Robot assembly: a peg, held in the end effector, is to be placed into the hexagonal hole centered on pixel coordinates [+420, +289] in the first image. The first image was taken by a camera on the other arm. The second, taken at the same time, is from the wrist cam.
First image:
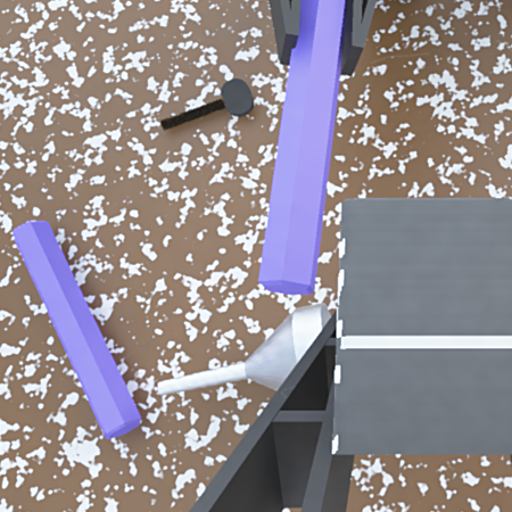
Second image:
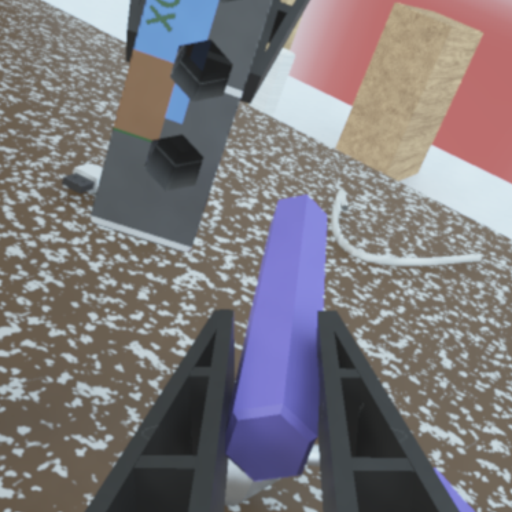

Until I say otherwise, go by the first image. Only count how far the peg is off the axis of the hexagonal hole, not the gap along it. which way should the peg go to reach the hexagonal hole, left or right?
right

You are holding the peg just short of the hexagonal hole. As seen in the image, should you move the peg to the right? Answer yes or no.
Yes

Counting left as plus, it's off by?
34 mm

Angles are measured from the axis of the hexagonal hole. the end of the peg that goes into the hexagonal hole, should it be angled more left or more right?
right

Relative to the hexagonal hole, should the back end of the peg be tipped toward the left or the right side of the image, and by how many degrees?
Toward the left side, 4.1 degrees

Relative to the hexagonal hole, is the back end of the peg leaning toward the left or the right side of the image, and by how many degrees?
Toward the right side, 4.1 degrees

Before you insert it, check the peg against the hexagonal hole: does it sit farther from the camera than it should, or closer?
Farther
